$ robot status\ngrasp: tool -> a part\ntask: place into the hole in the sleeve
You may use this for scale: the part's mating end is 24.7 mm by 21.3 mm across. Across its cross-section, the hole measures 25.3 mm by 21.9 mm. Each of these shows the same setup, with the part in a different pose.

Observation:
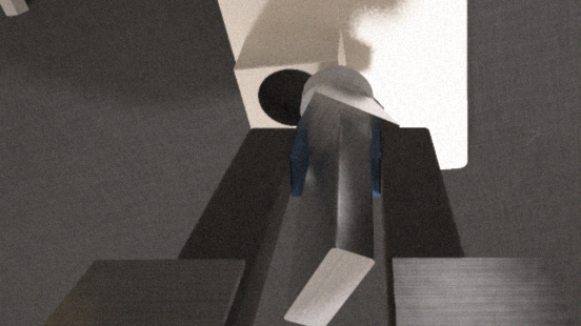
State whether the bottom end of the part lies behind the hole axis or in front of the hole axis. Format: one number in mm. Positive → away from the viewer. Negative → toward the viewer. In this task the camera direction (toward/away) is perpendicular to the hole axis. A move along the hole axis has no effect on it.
-7.3

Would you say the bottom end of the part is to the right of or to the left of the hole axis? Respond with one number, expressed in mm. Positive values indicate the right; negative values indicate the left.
13.5

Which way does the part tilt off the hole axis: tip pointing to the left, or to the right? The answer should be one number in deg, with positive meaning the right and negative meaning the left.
-0.9

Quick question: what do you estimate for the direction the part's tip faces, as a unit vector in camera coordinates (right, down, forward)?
[-0.02, -0.57, 0.82]

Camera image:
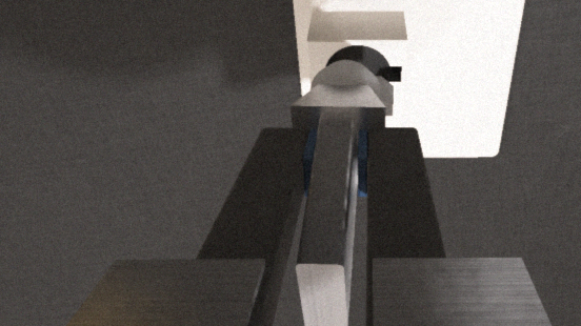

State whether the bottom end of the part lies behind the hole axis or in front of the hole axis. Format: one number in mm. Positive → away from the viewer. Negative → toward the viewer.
-4.2

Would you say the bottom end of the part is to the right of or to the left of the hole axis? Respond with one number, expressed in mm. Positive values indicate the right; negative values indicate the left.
-3.3

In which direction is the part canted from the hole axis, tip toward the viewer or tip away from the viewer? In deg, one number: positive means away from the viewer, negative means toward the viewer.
-4.3

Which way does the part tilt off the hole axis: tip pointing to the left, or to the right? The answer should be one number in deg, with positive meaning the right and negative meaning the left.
1.9

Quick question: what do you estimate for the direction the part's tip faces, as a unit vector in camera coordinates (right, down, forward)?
[0.03, -0.63, 0.78]

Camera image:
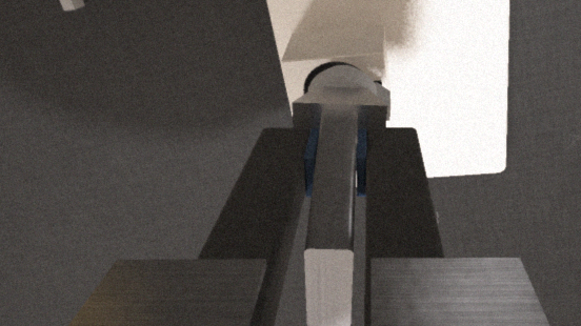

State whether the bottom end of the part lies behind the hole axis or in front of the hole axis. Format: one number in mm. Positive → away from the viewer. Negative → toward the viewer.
-4.3

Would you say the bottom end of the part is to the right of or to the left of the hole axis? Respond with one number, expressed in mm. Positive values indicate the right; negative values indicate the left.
1.6

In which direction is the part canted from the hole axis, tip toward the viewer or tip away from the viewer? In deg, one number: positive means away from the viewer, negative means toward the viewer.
-3.4

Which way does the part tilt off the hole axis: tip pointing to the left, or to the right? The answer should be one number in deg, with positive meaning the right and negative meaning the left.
-2.6

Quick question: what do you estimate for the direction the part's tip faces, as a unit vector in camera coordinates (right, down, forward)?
[-0.01, -0.57, 0.82]

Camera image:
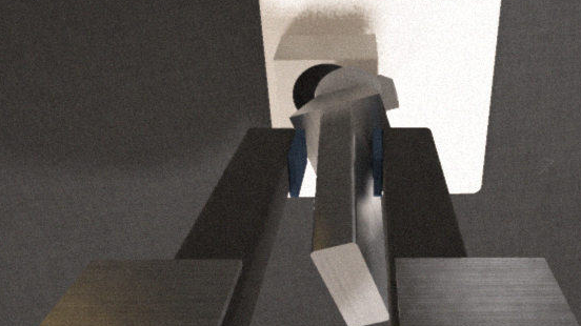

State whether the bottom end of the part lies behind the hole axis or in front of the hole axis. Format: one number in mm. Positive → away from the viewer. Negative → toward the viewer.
-3.5

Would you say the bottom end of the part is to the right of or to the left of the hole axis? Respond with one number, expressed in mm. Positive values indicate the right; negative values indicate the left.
6.9

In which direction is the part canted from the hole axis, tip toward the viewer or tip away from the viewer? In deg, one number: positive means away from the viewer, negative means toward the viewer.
-6.9

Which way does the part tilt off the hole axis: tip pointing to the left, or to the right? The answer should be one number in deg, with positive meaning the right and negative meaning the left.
-1.1

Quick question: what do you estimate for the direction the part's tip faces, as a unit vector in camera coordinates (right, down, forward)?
[-0.04, -0.55, 0.83]

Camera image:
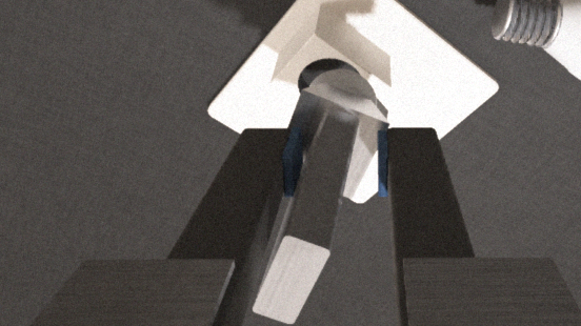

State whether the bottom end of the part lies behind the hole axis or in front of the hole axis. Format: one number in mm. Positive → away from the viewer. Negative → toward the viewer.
-5.8

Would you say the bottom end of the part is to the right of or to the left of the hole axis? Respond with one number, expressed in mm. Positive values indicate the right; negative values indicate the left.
4.6

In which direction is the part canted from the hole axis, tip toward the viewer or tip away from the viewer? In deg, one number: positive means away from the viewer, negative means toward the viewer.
2.9

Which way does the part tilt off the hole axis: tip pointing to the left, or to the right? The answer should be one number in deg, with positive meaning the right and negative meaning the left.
6.0

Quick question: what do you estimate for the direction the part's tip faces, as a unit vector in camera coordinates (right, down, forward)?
[0.10, -0.52, 0.85]
